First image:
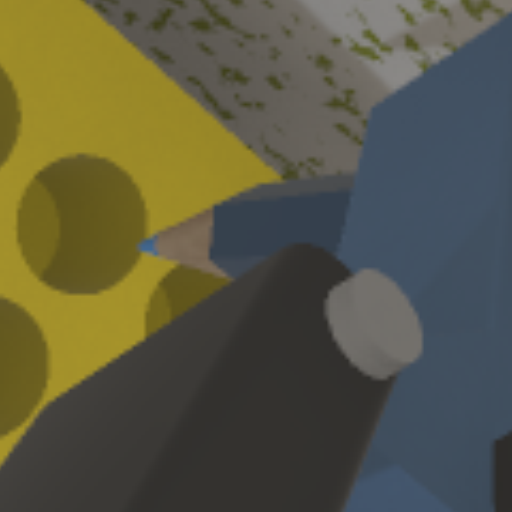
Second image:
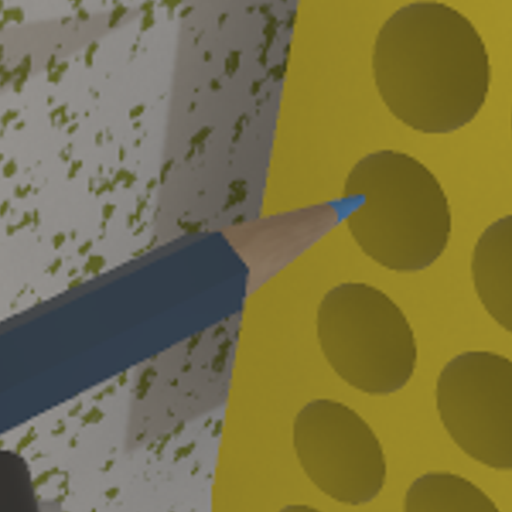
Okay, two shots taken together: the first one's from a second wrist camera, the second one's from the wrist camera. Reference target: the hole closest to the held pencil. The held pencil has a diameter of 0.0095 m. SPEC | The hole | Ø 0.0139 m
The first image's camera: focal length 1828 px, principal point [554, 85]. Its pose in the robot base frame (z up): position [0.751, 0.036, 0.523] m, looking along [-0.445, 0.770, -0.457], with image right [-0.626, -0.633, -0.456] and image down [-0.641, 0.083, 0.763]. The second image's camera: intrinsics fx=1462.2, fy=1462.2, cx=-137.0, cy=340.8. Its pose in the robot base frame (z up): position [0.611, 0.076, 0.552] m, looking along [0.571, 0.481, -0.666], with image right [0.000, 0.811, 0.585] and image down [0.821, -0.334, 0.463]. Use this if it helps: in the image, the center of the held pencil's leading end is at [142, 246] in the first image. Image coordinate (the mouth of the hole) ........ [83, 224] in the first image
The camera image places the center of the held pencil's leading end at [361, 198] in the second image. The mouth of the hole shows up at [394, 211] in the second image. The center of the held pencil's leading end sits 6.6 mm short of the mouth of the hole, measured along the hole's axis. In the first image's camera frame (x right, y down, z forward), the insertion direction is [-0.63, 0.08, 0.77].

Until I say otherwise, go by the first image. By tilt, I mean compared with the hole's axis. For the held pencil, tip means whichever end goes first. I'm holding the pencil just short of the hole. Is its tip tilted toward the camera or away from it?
Away from the camera.
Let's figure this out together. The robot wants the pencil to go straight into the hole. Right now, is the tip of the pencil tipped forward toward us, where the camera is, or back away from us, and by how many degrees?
Back away from us, 2 degrees.
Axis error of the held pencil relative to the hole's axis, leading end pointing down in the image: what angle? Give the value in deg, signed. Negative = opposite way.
1
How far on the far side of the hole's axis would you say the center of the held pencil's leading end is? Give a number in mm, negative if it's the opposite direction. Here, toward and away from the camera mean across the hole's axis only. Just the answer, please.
3.0
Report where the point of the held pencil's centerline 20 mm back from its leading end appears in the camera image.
[240, 238]
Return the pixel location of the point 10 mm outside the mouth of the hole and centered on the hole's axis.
[129, 222]
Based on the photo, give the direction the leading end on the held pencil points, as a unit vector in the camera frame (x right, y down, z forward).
[-0.61, 0.10, 0.79]
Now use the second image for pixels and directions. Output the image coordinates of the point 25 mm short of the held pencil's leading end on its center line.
[196, 280]
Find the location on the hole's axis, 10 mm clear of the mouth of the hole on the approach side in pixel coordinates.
[335, 239]
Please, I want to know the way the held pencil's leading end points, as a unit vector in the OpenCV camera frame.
[0.81, -0.37, 0.46]
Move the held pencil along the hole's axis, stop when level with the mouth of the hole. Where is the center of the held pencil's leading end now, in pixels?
[401, 180]
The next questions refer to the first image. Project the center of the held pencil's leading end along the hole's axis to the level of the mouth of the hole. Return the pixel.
[112, 247]
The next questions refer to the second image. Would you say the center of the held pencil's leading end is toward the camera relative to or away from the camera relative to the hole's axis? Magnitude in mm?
2.6 mm toward
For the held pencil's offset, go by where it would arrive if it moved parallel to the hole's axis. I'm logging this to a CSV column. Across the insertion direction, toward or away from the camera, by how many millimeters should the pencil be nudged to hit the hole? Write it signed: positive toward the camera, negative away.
-2.6
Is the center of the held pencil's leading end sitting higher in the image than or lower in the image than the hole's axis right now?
Higher
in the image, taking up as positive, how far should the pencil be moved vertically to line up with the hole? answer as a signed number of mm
-2.8 mm
